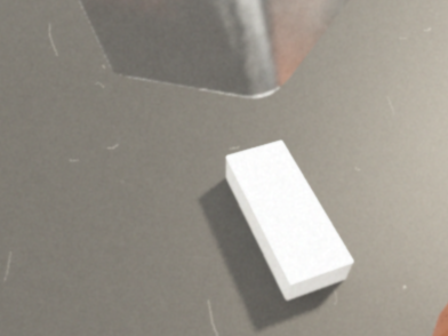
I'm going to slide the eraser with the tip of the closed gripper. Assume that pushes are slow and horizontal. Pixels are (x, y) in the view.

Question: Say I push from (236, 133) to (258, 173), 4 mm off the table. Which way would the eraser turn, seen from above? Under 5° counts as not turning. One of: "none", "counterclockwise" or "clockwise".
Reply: none
